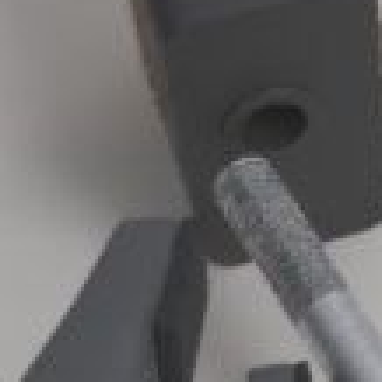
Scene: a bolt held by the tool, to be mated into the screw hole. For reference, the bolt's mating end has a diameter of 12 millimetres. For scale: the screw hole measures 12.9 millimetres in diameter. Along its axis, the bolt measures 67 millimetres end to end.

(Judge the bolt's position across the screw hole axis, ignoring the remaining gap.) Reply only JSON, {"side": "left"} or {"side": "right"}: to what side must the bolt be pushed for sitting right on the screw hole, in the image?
{"side": "right"}
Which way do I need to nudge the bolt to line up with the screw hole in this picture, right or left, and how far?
Right, 9 mm
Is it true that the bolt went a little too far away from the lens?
Yes
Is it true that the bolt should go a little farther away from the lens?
No
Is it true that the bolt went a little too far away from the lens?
Yes
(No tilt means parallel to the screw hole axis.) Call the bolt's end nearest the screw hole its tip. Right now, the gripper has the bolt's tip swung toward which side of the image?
Left
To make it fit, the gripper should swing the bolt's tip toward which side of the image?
Right
